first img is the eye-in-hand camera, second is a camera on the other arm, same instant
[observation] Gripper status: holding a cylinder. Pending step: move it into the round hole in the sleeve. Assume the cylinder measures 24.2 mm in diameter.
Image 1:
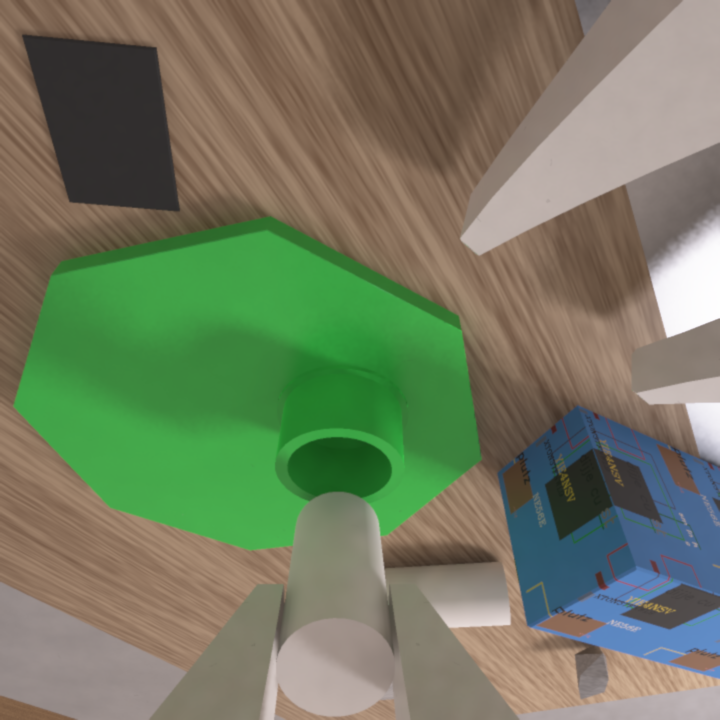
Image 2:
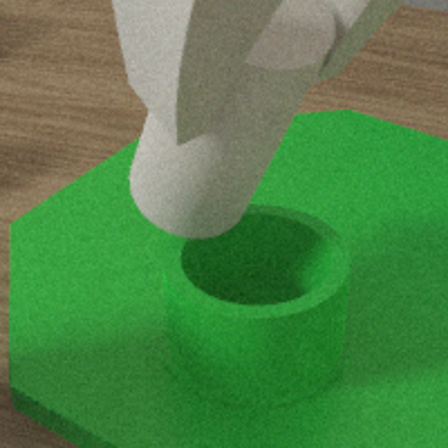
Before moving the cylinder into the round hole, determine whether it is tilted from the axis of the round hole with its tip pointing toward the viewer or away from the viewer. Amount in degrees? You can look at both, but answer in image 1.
27.5° away
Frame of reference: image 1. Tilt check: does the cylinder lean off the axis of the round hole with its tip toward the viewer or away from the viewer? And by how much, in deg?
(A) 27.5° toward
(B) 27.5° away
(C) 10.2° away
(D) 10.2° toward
B
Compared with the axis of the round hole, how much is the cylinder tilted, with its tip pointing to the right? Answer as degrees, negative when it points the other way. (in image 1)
-1.2
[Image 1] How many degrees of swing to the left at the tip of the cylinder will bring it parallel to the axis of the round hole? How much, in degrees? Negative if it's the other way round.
-1.2
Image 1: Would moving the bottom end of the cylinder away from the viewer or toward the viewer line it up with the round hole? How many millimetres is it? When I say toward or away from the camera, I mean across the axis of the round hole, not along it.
20.5 mm toward
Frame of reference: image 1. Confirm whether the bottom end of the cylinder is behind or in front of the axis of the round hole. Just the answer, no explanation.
Behind
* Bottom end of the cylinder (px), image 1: (337, 529)
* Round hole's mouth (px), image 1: (339, 470)
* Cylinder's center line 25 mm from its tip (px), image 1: (336, 585)
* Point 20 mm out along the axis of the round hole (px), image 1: (336, 537)
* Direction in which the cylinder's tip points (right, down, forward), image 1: [-0.03, -0.26, 0.97]
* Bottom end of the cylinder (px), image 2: (189, 185)
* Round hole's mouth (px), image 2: (256, 256)
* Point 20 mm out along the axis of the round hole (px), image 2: (257, 166)
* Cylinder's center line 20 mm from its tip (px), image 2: (214, 125)
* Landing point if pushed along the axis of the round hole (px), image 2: (190, 209)
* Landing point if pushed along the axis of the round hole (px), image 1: (338, 512)
